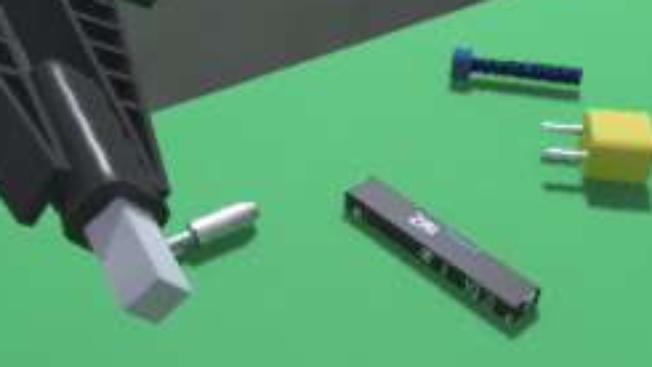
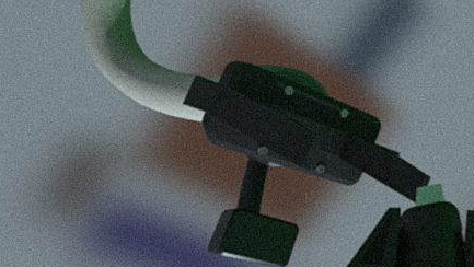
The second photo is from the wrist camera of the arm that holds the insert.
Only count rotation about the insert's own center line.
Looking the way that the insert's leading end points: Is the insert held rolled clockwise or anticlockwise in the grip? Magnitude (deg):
anticlockwise, 14°
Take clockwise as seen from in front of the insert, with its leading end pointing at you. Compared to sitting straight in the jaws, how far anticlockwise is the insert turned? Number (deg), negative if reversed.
-14
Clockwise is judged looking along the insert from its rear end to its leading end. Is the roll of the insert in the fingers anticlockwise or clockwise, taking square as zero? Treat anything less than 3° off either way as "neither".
anticlockwise
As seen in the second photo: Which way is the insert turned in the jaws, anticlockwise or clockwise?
anticlockwise
